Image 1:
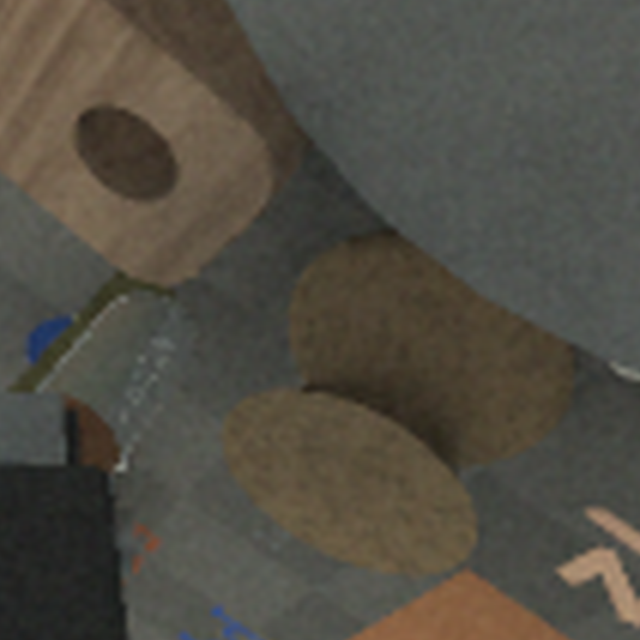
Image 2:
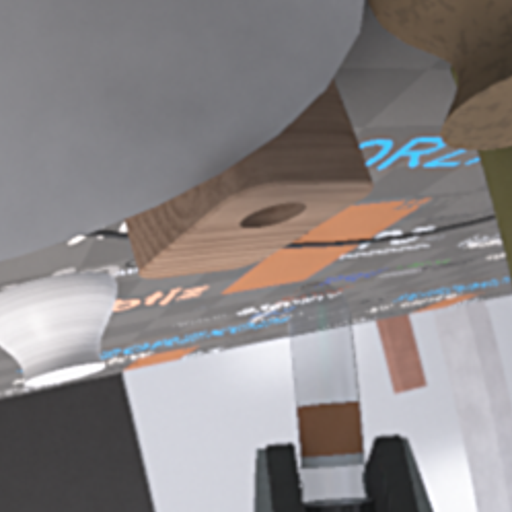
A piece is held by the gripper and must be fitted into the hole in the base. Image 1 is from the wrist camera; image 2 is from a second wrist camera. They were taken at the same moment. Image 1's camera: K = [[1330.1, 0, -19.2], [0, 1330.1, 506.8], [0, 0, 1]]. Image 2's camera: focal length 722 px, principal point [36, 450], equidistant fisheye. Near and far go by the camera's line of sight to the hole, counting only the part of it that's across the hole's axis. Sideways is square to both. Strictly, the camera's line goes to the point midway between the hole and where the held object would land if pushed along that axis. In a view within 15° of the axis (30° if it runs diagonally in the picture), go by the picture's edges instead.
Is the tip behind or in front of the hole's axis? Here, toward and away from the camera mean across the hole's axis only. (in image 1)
In front

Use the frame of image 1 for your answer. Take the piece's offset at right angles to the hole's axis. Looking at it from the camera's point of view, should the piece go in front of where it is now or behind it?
behind

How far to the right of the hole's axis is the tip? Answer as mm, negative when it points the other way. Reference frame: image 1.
15

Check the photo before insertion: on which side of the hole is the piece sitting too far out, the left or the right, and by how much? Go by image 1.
The right, 15 mm

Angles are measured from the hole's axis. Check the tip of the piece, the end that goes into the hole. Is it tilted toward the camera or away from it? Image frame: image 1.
Away from it
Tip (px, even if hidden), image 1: [168, 314]
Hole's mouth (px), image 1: [125, 155]
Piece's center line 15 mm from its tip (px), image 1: [98, 400]
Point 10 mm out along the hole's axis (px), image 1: [80, 211]
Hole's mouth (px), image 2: [272, 215]
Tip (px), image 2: [314, 283]
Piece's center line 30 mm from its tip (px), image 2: [332, 460]
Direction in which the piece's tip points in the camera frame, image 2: [-0.07, -1.00, 0.02]
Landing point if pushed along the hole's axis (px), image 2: [285, 188]
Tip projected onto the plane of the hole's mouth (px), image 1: [245, 207]

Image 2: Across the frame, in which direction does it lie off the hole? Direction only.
right

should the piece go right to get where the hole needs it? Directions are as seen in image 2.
no
